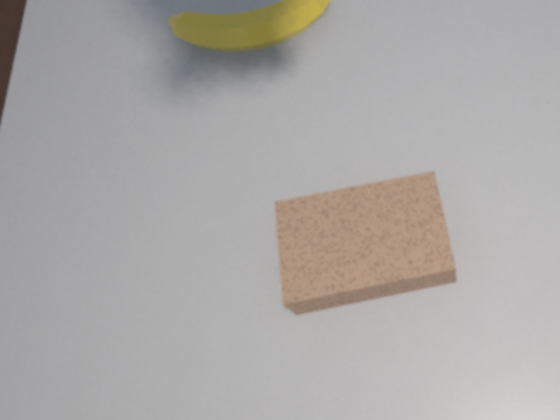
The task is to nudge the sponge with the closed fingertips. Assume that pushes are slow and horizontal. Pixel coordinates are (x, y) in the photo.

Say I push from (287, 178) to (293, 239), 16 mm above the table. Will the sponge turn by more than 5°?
Yes.
